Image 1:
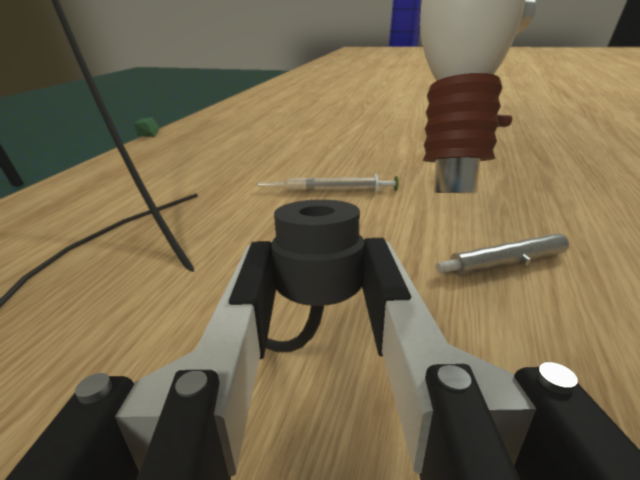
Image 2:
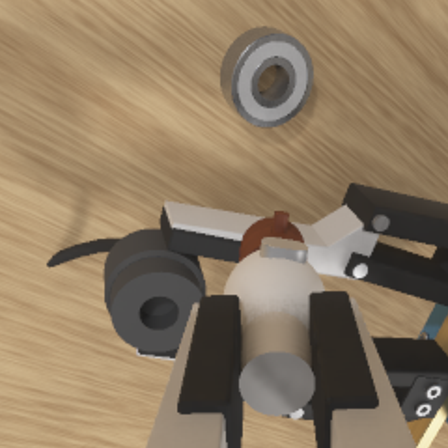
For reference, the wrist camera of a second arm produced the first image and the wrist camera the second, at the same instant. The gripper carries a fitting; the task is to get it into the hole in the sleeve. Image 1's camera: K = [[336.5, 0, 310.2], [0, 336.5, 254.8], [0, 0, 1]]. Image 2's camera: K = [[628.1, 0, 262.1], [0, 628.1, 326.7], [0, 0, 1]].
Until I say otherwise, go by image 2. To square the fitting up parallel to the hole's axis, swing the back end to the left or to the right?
right
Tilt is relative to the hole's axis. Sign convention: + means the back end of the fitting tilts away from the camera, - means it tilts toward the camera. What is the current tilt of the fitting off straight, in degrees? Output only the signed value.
-9
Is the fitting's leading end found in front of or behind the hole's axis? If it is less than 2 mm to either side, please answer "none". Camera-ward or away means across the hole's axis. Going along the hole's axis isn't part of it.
in front
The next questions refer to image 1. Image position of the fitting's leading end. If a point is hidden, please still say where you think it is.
(454, 193)
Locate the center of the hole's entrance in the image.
(316, 210)
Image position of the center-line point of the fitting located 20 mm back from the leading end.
(462, 96)
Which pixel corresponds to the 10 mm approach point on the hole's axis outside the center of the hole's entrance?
(315, 175)
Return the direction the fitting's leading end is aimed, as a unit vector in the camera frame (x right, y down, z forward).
[-0.01, 0.98, 0.18]
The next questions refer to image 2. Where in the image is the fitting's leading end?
(272, 237)
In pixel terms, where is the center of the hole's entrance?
(159, 313)
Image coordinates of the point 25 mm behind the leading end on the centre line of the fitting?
(273, 279)
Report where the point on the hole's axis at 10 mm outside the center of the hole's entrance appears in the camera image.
(162, 335)
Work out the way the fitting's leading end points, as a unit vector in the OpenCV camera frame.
[0.00, -0.46, 0.89]
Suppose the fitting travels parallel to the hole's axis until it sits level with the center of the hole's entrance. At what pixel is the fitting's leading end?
(264, 222)
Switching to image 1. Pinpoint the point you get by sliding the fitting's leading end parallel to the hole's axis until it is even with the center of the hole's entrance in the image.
(449, 230)
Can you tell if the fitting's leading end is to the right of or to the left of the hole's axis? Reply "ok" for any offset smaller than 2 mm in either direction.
right
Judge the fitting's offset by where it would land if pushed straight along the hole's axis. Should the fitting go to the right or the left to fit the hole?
It should go to the left.
